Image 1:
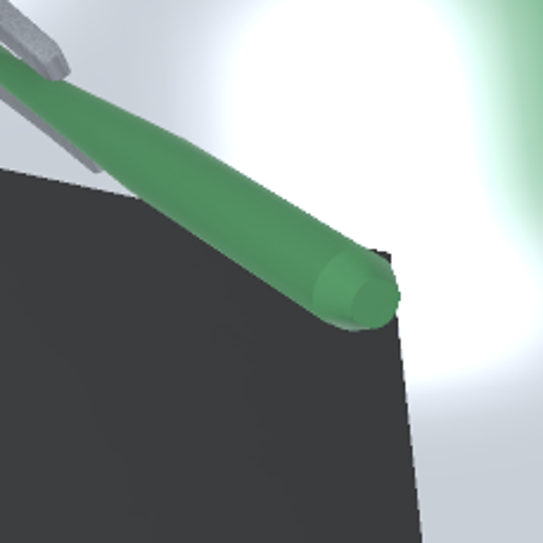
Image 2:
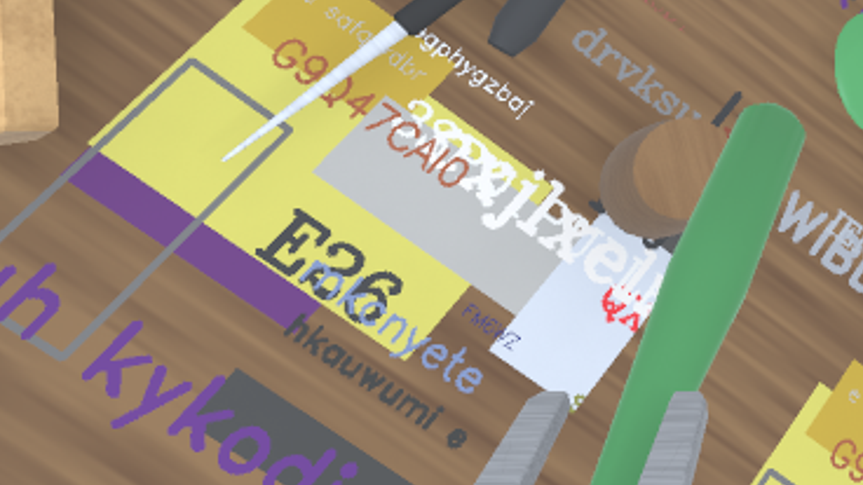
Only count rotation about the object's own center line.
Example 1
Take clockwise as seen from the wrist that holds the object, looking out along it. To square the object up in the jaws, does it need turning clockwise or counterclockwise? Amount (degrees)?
Counterclockwise, 30 deg

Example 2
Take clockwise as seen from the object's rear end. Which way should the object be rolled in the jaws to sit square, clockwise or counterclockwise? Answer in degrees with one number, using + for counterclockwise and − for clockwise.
30
